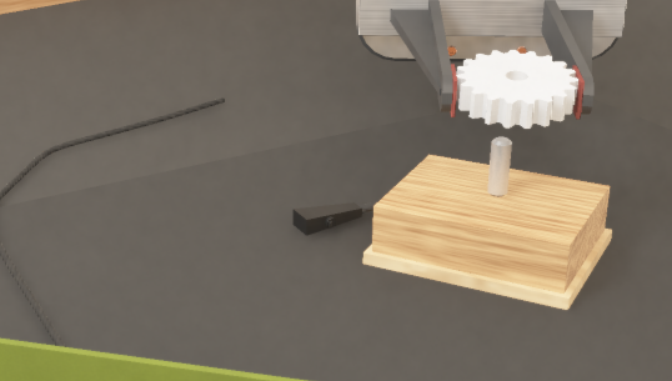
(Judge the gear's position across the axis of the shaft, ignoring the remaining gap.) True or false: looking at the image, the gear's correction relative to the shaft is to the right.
False
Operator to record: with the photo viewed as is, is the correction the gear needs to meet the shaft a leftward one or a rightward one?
Leftward
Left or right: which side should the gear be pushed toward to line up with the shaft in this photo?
left
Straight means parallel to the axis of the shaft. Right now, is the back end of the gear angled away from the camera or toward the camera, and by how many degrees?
Toward the camera, 9 degrees
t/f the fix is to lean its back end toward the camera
false
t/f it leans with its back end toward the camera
true
